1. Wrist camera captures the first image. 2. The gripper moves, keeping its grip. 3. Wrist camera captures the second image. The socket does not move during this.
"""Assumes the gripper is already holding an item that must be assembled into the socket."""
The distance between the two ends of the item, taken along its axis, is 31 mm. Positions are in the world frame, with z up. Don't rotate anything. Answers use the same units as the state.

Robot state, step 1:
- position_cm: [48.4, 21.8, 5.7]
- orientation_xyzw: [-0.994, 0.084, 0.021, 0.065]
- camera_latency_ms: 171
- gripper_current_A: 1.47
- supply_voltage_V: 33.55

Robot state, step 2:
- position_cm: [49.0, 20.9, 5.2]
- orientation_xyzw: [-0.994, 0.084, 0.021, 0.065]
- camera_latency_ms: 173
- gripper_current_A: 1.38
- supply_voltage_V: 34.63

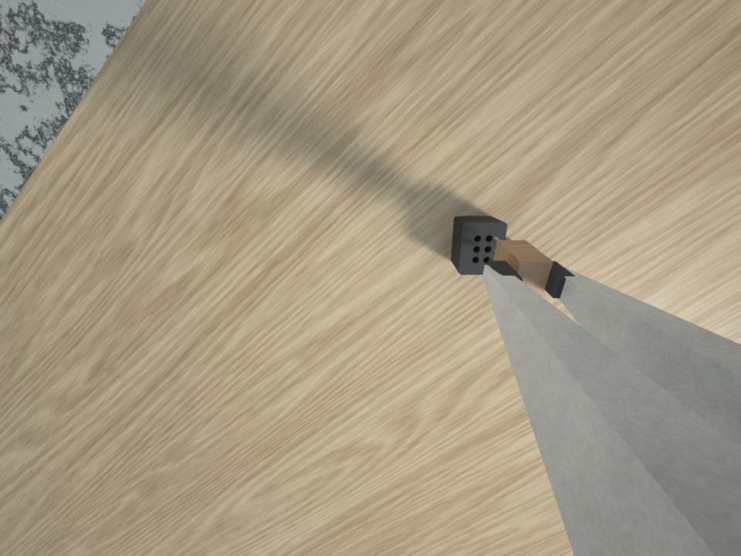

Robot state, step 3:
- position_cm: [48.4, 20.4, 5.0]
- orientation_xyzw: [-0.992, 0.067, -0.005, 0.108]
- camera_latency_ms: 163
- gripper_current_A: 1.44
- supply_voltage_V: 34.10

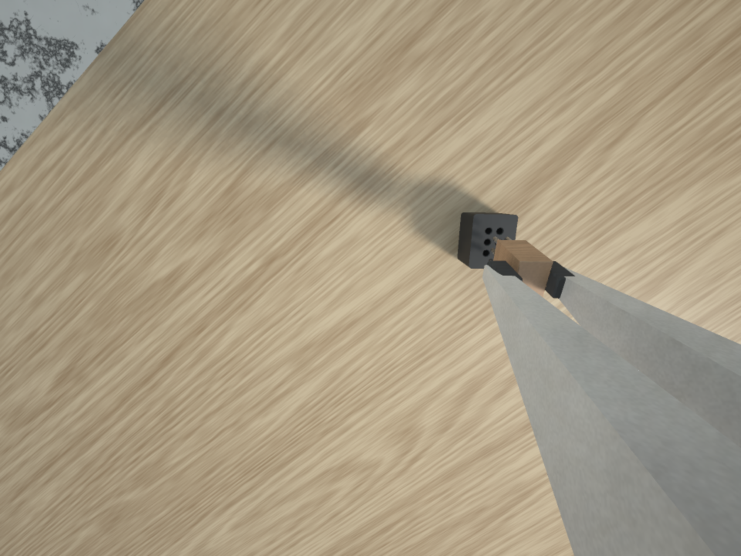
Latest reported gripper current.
1.44 A
